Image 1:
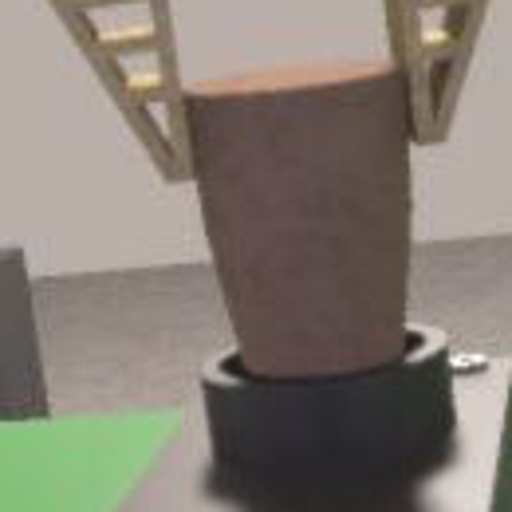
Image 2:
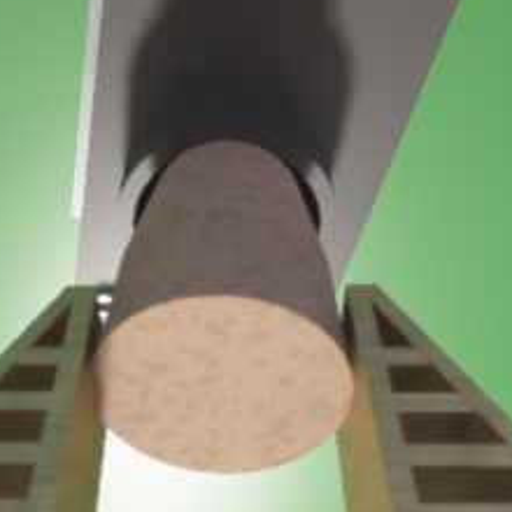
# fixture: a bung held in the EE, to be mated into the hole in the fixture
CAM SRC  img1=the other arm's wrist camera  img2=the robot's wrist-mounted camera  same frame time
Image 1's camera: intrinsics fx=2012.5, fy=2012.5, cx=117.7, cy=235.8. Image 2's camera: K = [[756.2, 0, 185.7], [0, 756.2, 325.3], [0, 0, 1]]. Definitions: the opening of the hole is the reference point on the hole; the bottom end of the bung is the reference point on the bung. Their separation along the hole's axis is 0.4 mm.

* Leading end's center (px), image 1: [323, 355]
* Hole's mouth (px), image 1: [321, 352]
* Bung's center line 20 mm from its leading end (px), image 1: [304, 188]
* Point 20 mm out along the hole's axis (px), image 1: [298, 187]
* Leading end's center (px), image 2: [226, 206]
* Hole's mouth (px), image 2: [226, 228]
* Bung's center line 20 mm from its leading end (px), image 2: [222, 307]
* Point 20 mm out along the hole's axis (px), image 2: [227, 331]
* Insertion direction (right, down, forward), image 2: [0.03, -0.69, 0.73]
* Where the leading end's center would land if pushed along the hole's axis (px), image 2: [226, 204]
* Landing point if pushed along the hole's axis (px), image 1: [323, 359]
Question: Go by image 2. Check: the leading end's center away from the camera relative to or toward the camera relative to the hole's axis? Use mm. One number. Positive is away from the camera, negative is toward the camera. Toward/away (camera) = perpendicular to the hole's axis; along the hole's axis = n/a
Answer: -3.8
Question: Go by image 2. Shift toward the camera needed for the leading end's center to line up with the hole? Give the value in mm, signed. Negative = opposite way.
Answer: -3.8
